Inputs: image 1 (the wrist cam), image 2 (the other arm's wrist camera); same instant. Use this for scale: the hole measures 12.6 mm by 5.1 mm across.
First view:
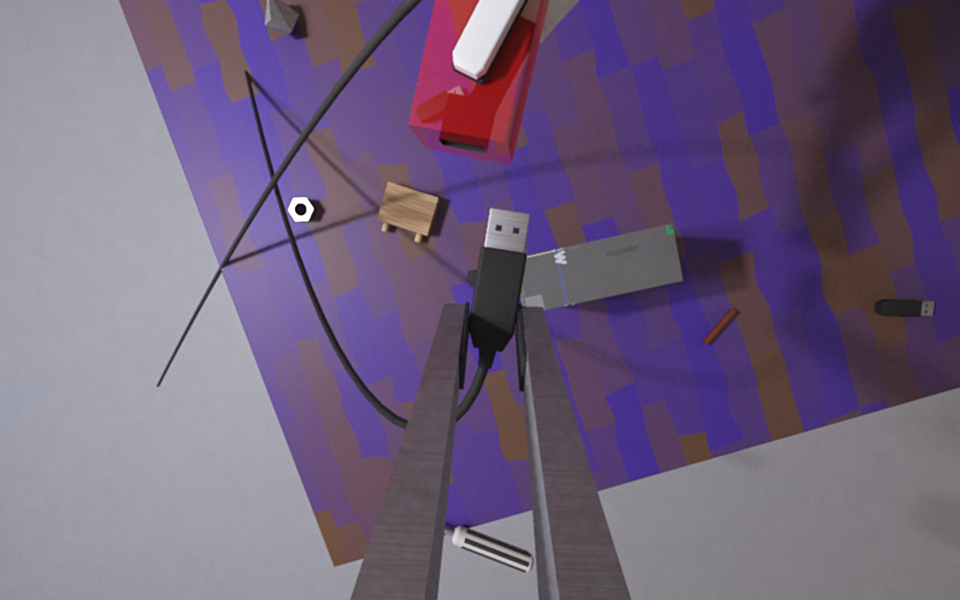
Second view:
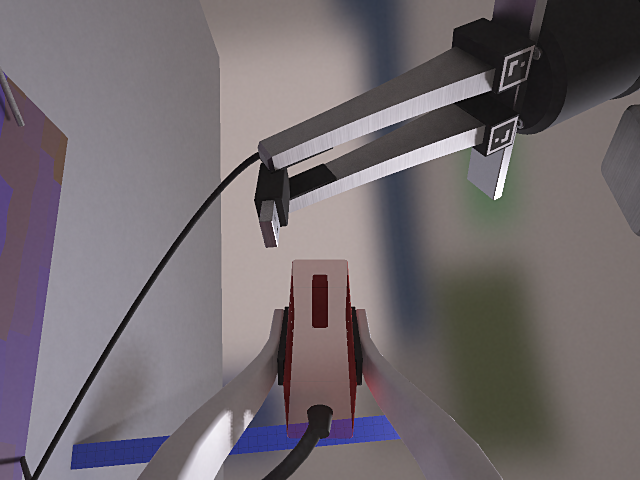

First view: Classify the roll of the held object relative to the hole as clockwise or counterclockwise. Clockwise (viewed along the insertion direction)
clockwise
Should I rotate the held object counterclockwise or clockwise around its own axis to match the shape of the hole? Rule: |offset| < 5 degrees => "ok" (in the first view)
counterclockwise
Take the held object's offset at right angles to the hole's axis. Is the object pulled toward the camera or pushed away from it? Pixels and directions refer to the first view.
pushed
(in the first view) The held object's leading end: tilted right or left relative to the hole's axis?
left
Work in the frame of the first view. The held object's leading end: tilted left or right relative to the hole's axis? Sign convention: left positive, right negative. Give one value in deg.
4
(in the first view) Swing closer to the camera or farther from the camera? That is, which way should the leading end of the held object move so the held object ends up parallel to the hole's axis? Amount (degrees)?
0 degrees
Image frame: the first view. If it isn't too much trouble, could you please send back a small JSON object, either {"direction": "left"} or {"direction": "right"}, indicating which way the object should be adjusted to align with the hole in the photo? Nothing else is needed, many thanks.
{"direction": "left"}
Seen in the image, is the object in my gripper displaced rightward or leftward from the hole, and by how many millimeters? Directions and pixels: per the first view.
Rightward, 17.2 mm
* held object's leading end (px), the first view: (510, 211)
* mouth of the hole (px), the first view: (462, 146)
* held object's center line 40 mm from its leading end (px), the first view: (489, 340)
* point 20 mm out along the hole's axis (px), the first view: (446, 220)
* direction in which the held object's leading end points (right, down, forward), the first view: [0.16, -0.99, -0.05]
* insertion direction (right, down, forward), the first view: [0.22, -0.97, -0.05]
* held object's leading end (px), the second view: (268, 234)
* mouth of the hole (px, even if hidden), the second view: (319, 288)
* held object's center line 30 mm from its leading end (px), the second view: (274, 185)
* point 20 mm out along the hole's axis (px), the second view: (319, 252)
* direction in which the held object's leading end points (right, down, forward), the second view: [0.01, 0.65, -0.76]
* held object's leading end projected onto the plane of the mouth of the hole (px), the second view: (265, 255)
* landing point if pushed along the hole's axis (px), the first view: (518, 174)
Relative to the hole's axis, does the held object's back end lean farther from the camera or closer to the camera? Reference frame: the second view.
closer
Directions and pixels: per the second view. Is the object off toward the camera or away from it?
toward
